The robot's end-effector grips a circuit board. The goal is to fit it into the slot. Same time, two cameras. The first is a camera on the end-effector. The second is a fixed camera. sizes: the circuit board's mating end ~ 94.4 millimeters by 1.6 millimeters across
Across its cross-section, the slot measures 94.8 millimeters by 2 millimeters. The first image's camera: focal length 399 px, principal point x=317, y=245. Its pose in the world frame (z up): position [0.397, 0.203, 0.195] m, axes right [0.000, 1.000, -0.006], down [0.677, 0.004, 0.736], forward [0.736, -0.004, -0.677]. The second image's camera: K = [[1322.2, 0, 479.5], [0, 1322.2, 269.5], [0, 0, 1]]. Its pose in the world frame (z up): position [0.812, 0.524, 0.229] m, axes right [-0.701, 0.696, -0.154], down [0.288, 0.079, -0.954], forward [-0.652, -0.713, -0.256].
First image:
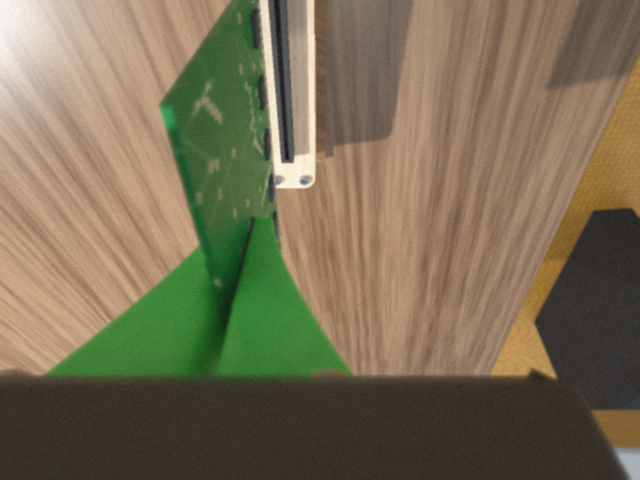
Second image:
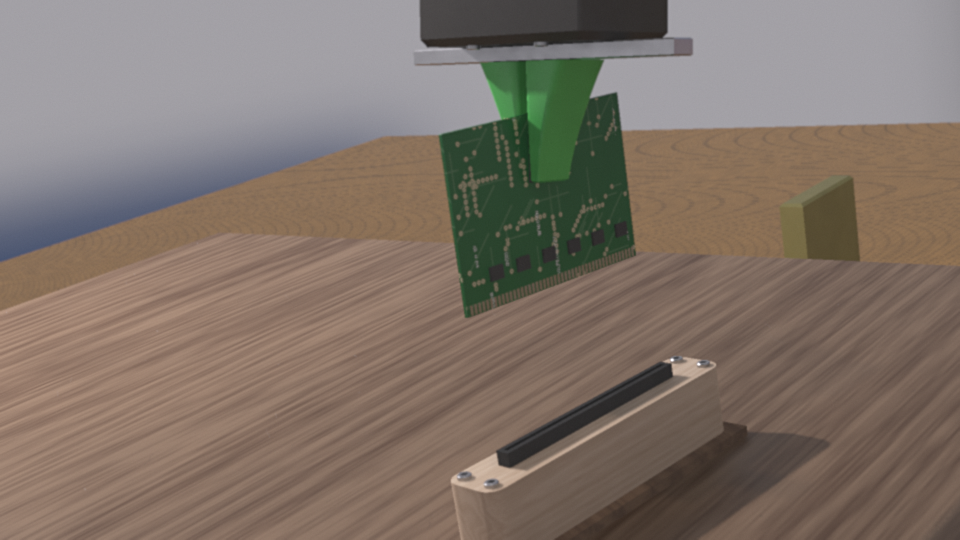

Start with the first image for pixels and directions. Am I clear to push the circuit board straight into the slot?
No. Swing the circuit board's tail end 2° away from the camera, pivoting on its leading end. Shift the circuit board 2.2 mm left and 8.6 mm towards the camera. Then guide it straight in.
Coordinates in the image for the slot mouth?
x=280, y=55
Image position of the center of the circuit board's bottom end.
x=271, y=155
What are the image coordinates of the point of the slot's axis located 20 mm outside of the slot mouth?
x=276, y=79
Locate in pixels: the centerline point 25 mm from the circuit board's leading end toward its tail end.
x=260, y=207
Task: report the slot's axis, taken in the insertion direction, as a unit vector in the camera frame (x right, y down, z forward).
[0.01, -0.74, 0.68]
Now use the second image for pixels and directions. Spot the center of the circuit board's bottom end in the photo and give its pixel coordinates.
x=555, y=284
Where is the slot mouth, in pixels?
x=588, y=404
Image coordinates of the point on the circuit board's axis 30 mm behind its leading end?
x=545, y=207
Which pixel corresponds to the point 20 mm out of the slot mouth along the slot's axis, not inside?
x=582, y=356
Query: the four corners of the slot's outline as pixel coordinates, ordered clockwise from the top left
x=507, y=447, x=657, y=365, x=661, y=365, x=511, y=448
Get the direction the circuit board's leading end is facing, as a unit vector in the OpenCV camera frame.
[0.14, 0.97, 0.21]
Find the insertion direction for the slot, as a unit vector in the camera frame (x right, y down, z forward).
[0.15, 0.95, 0.26]
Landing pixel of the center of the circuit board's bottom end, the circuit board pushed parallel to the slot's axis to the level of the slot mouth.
x=574, y=412
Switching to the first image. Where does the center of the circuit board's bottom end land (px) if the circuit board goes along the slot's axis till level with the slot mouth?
x=282, y=78
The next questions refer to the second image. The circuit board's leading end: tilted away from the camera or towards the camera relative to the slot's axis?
towards
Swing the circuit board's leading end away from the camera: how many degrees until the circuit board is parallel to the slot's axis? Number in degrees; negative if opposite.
3
